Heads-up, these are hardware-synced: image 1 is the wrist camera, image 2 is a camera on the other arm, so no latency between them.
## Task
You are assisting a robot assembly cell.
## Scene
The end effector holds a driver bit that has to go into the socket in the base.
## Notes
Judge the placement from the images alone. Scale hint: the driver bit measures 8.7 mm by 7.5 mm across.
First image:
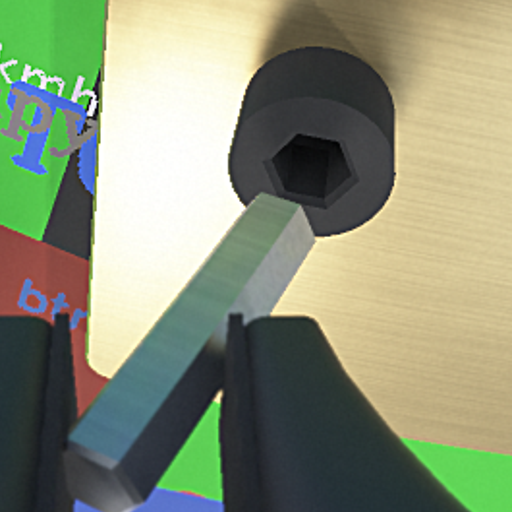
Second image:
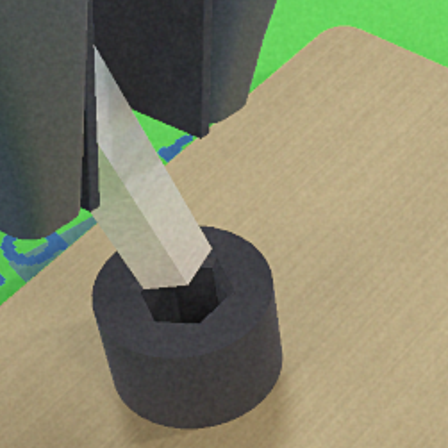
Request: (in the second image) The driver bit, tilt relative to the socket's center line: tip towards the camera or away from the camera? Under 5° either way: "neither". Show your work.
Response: Tip at (169, 255)
10 mm back along its center line: (133, 198)
If it were straight, that would be at (153, 177)
The difference has a component of 14.0 px towards the camera
At about 7.58 px/mm, that's 14.0 / 7.58 = 1.8 mm
Its tail end leans asin(1.8 / 10) = 10° that way, so its tip points away from the camera
=> away

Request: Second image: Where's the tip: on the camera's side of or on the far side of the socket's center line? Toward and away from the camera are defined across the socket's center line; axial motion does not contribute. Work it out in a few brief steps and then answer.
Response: The second image: tip at (169, 255), socket at (182, 289)
The first image: tip at (279, 225), socket at (310, 171)
Let g be the gap along the axis, d the offset away from the second image's camera, and s the offset to the right in the second image
s ≈ -0.6 mm
In the second image it looks 3.4 mm out along the axis: 0.7 g + 0.72 d = 3.4
In the first image it looks 5.9 mm out along the axis: 0.58 g - 0.57 d + 0.58 s = 5.9
Solving: g = 7.9 mm, d = -2.9 mm
=> camera's side

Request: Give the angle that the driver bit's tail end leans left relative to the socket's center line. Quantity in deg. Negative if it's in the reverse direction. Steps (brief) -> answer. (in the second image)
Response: Tip at (169, 255)
10 mm back along its center line: (133, 198)
If it were straight, that would be at (153, 177)
The difference has a component of 23.7 px left
At about 11.25 px/mm, that's 23.7 / 11.25 = 2.1 mm
Its tail end leans asin(2.1 / 10) = 12° that way, so its tip points right
=> +12

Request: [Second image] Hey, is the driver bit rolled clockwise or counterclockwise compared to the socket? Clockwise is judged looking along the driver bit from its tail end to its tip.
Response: counterclockwise
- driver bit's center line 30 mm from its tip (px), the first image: (133, 428)
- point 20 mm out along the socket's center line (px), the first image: (293, 297)
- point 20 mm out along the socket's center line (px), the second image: (151, 137)
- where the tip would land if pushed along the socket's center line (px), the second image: (181, 311)
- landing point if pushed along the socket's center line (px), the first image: (286, 180)
